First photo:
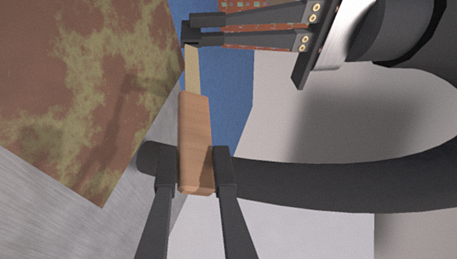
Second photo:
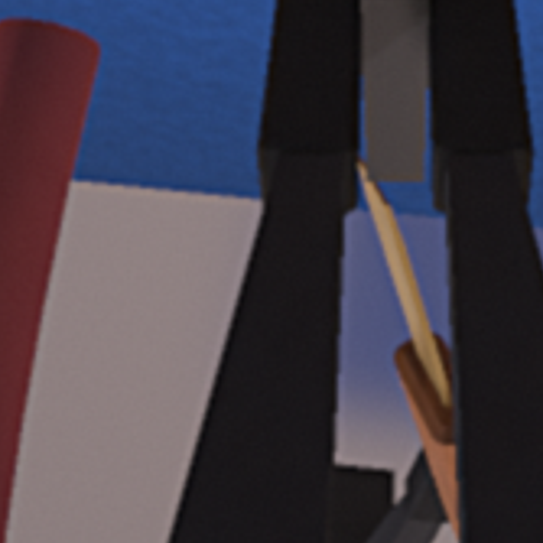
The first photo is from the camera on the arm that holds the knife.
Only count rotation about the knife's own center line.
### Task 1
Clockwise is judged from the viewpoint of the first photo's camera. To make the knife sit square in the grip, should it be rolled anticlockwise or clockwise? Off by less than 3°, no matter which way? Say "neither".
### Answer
anticlockwise
